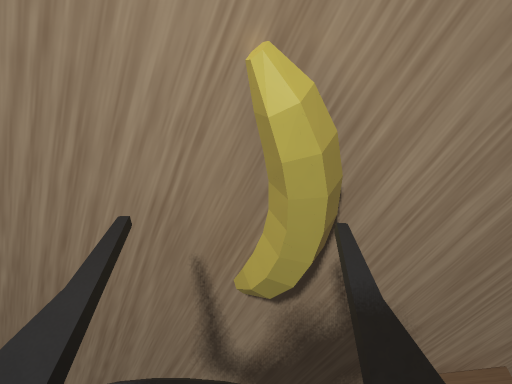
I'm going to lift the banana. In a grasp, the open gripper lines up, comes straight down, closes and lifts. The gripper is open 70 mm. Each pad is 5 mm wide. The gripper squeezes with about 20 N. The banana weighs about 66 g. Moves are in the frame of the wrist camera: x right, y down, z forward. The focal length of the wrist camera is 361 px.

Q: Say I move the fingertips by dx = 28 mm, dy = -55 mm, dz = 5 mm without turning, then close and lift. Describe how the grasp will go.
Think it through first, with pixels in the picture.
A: Open fingertips: [213, 66] and [410, 71]
Their height above the table: 11 mm
Way in: clear.
The fingers overlap it by 5 mm from their tips.
They meet a corner or a slope.
That's too steep for friction to hold.
Answer: It slips out of the fingers as they lift.

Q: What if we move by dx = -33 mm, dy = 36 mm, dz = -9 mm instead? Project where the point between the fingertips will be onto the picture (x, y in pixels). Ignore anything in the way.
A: [128, 339]

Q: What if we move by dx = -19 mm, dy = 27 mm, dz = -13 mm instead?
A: [166, 314]

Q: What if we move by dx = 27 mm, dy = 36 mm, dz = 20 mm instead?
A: [304, 310]

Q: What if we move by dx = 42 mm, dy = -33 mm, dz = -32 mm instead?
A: [388, 103]
